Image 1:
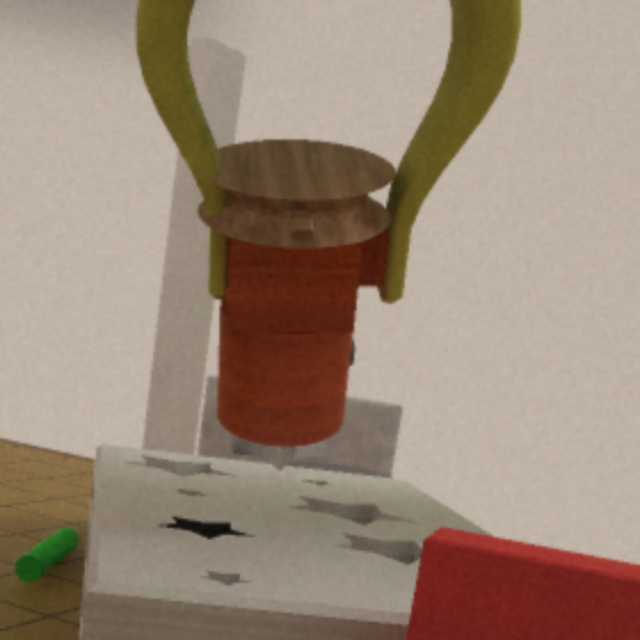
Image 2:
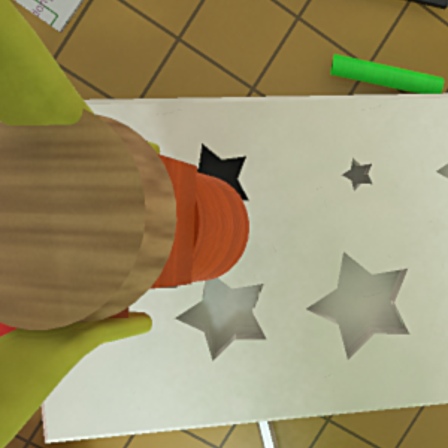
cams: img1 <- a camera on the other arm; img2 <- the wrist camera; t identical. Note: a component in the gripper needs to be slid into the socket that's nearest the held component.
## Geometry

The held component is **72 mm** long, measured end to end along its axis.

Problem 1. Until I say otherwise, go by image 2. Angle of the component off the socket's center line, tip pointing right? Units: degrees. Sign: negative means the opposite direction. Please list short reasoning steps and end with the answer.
Tip at (214, 229)
50 mm back along its center line: (110, 220)
If it were straight, that would be at (191, 246)
The difference has a component of 83.5 px left
At about 4.52 px/mm, that's 83.5 / 4.52 = 18.5 mm
Its rear end leans asin(18.5 / 50) = 22° that way, so its tip points right
Final answer: 22

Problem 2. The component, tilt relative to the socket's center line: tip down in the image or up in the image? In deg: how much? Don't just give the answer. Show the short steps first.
Tip at (214, 229)
50 mm back along its center line: (110, 220)
If it were straight, that would be at (191, 246)
The difference has a component of 25.5 px up in the image
At about 4.33 px/mm, that's 25.5 / 4.33 = 5.9 mm
Its rear end leans asin(5.9 / 50) = 7° that way, so its tip points down in the image
Final answer: down, 7 deg

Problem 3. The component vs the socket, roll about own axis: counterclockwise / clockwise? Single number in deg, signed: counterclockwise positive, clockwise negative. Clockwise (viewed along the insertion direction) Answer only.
-4

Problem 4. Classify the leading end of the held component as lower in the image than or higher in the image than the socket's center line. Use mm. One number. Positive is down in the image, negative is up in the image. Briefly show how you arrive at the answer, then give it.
Tip at (214, 229), socket at (216, 179)
Gap along the axis ≈ 23.3 mm
Pushed straight in, it lands at (221, 224)
Its miss has a component of 44.7 px down in the image
Scale that way ≈ 2.73 px/mm
Offset = 44.7 / 2.73 = 16.4 mm
Final answer: 16.4

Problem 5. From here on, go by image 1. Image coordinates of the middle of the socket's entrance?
(204, 527)

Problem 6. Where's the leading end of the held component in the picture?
(277, 447)

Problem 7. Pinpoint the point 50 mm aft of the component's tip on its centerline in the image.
(290, 261)

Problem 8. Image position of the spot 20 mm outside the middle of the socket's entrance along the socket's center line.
(214, 452)

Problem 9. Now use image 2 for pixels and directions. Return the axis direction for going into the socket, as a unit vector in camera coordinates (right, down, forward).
[-0.14, -0.10, 0.99]

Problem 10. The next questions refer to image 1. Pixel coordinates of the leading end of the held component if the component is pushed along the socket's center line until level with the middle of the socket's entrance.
(265, 534)
